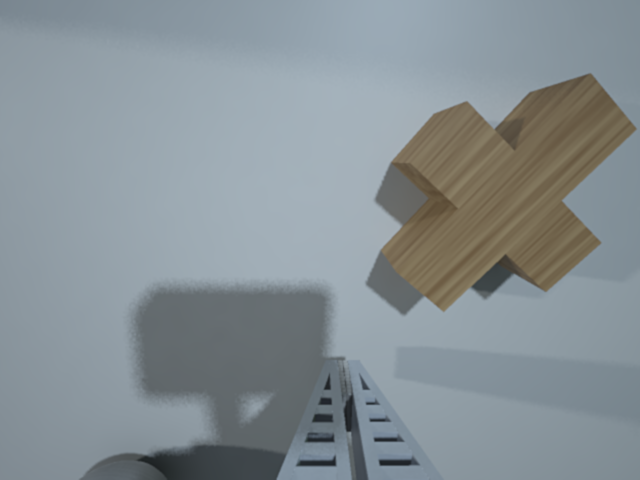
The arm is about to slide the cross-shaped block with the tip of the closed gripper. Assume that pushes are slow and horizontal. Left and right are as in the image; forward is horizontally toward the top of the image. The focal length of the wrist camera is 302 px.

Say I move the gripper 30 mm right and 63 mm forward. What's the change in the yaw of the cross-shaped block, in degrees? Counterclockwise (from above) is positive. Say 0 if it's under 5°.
-20

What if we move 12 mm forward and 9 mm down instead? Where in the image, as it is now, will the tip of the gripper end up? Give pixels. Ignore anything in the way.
[339, 335]

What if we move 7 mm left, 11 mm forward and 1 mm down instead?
[324, 351]

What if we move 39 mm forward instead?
[344, 282]

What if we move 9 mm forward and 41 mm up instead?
[357, 466]
